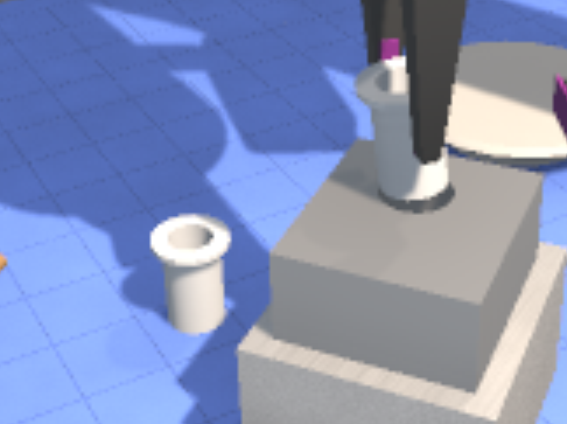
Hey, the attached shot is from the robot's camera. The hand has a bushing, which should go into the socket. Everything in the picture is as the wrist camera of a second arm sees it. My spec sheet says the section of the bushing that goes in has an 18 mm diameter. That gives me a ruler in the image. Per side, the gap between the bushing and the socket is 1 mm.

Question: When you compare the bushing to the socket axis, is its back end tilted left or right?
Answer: left
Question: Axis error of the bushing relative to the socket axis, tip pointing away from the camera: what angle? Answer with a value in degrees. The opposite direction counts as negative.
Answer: 1
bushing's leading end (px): (413, 181)
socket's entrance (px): (416, 191)
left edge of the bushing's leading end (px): (379, 183)
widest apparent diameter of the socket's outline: 77 px
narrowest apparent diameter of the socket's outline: 42 px
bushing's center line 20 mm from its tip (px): (406, 115)
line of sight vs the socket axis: 57 deg
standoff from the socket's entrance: 2.0 mm
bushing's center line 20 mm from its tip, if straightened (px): (414, 114)
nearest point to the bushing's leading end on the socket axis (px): (416, 185)
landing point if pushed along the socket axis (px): (413, 187)
